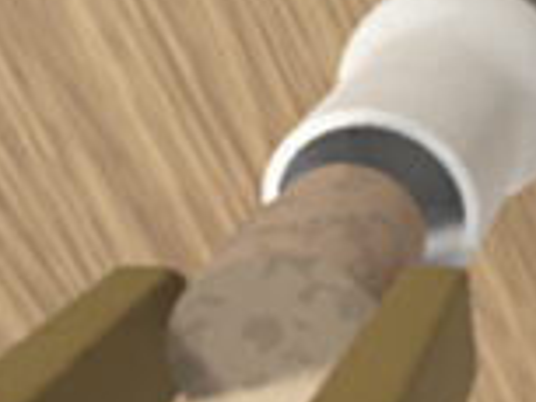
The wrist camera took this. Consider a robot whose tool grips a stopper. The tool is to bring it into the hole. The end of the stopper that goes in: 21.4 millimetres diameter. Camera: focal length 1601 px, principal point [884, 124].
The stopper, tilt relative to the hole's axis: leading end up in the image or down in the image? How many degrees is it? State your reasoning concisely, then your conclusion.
Leading end at [350, 231]
20 mm back along its center line: [303, 321]
If it were straight, that would be at [289, 313]
The difference has a component of 9.0 px down in the image
At about 8.76 px/mm, that's 9.0 / 8.76 = 1.0 mm
Its tail end leans asin(1.0 / 20) = 3° that way, so its leading end points up in the image
Answer: up, 3°
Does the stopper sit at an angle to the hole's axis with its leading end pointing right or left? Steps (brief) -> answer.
Leading end at [350, 231]
20 mm back along its center line: [303, 321]
If it were straight, that would be at [289, 313]
The difference has a component of 12.4 px right
At about 9.76 px/mm, that's 12.4 / 9.76 = 1.3 mm
Its tail end leans asin(1.3 / 20) = 4° that way, so its leading end points left
Answer: left
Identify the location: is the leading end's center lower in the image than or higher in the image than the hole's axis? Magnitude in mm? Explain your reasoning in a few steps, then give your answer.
Leading end at [350, 231], hole at [371, 212]
Gap along the axis ≈ 5.2 mm
Pushed straight in, it lands at [363, 212]
Its miss has a component of 0.3 px down in the image
Scale that way ≈ 7.86 px/mm
Offset = 0.3 / 7.86 = 0.0 mm
Answer: 0.0 mm
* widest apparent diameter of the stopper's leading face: 154 px
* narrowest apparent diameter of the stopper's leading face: 128 px
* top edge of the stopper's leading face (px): [340, 164]
